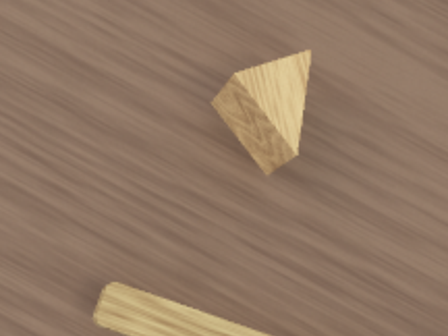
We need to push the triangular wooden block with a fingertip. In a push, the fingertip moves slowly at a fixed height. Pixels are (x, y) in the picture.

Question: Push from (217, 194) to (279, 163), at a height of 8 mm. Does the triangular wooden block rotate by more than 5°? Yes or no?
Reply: Yes
